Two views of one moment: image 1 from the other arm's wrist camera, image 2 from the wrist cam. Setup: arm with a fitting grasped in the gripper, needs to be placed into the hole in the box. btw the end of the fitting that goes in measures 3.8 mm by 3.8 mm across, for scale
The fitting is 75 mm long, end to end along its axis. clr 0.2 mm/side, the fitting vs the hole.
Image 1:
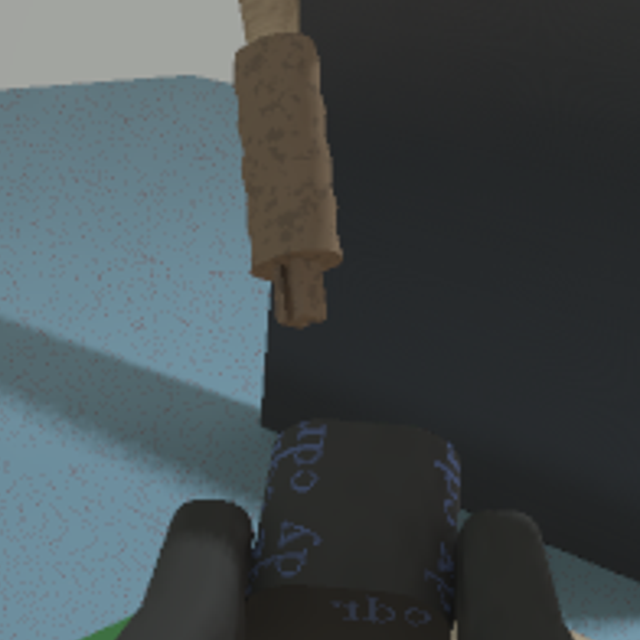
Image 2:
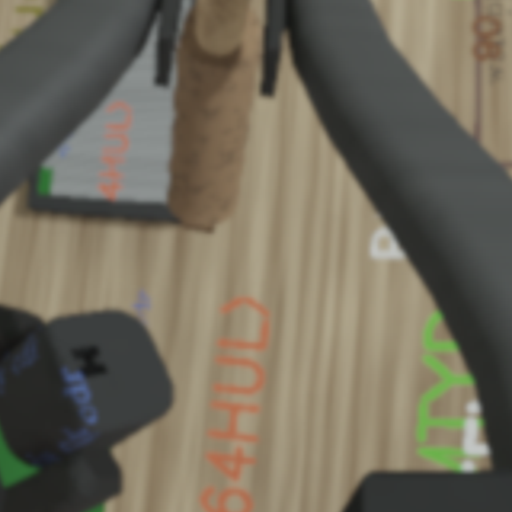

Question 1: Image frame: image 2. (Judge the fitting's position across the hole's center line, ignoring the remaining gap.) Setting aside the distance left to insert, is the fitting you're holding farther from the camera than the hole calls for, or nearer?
Farther
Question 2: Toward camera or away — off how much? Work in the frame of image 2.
9.3 mm away from the camera.
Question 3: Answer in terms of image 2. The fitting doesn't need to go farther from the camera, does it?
No, it doesn't.
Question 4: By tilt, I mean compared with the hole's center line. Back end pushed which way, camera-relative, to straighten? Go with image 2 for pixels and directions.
Away from the camera.
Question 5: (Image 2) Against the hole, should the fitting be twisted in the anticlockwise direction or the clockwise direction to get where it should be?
anticlockwise
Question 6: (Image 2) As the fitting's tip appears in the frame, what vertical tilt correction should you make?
Tip tilted up
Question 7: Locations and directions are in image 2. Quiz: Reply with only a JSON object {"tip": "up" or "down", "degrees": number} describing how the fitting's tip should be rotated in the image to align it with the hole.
{"tip": "up", "degrees": 21}
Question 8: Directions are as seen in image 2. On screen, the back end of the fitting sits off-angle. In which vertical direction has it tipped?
Up
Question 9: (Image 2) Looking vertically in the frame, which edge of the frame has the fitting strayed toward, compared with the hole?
The top edge
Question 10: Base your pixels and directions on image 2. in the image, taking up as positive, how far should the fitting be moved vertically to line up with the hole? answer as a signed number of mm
-4.6 mm
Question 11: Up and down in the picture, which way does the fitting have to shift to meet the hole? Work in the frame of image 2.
Down
